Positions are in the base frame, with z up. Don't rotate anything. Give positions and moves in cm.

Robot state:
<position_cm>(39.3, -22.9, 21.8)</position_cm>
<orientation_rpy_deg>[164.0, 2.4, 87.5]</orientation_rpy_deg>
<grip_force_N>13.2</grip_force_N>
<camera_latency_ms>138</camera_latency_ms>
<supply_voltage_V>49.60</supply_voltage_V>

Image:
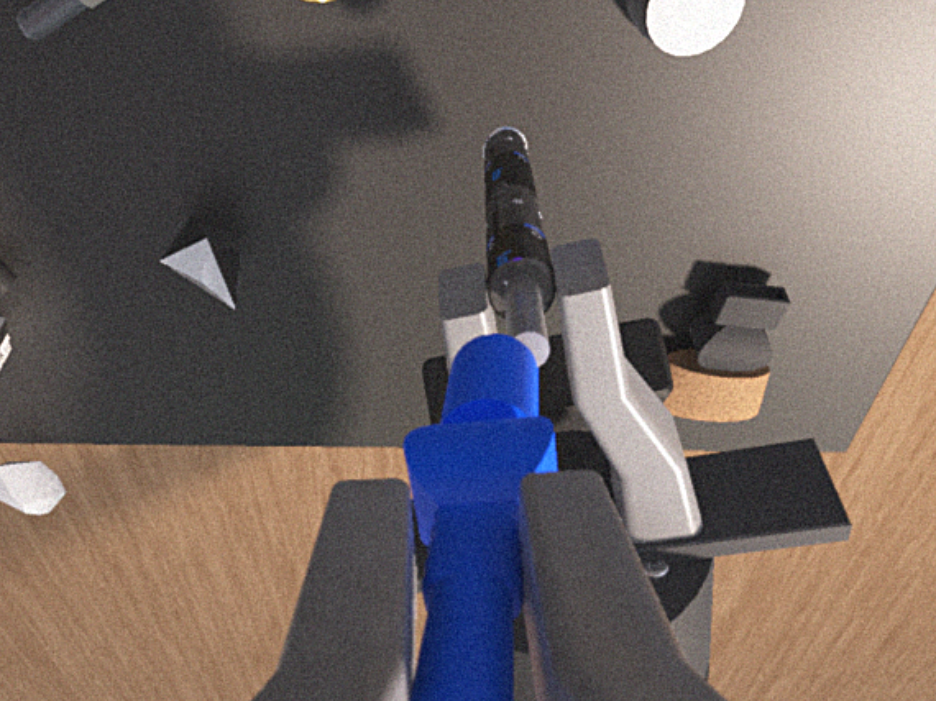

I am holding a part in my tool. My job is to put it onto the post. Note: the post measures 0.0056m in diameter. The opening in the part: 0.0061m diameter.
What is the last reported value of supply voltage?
49.60 V

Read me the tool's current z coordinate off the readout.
21.8 cm

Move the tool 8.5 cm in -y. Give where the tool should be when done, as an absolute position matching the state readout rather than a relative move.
(39.3, -31.4, 21.8)
